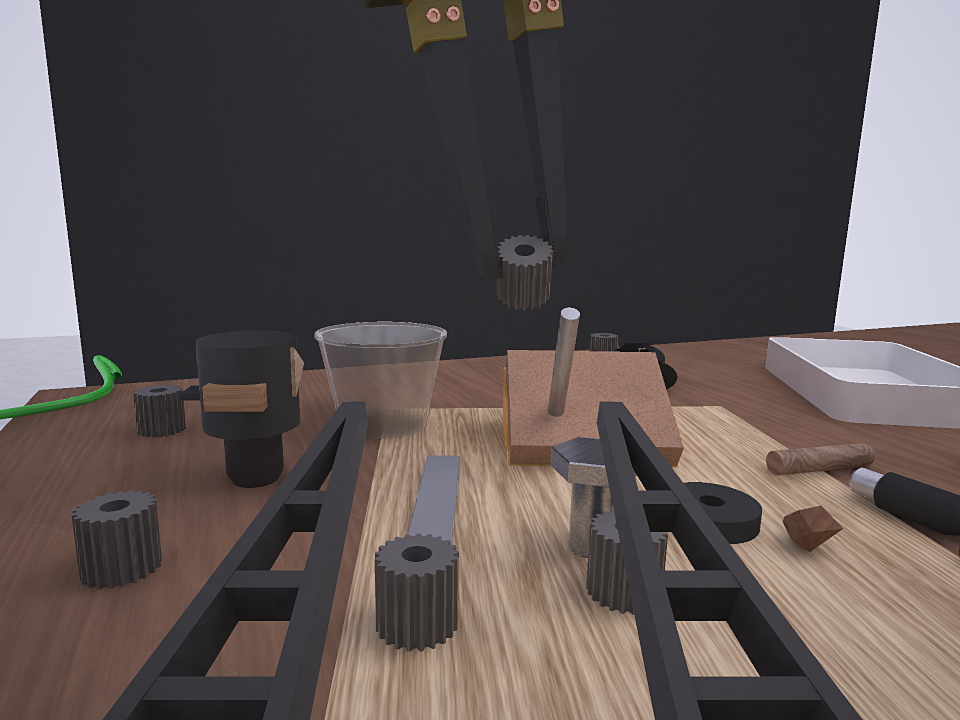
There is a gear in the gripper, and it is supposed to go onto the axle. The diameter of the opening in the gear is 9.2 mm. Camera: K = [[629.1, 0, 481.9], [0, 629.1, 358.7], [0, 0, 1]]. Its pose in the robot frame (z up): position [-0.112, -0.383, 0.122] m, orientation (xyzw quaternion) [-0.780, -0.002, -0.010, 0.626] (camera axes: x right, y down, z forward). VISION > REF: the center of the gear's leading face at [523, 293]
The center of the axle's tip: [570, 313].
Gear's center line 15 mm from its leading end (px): [524, 266]
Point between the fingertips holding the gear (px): [524, 270]
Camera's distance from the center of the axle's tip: 28.9 cm
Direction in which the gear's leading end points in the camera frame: [0.02, 0.72, 0.69]
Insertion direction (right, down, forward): [-0.02, 0.73, 0.68]
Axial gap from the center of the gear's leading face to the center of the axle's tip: 1 mm
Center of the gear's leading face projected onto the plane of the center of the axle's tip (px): [523, 294]
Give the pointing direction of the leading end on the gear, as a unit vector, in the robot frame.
[0.04, 0.52, -0.85]
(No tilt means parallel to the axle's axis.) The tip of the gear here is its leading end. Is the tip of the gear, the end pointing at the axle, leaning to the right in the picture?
Yes
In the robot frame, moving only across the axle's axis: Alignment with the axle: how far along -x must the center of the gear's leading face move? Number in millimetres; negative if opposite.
-21
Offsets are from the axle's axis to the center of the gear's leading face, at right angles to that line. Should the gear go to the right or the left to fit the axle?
It should go to the right.
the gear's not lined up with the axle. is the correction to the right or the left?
to the right
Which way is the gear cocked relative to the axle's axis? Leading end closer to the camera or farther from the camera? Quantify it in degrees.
1.2° farther
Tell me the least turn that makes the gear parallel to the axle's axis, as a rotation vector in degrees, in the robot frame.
[-1, 2, 1]
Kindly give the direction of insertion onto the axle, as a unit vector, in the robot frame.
[0.00, 0.50, -0.86]
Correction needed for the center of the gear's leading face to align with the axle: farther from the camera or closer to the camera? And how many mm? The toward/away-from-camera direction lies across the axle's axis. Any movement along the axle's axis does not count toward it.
11 mm closer
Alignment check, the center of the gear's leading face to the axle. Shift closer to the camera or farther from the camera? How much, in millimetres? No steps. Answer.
11 mm closer
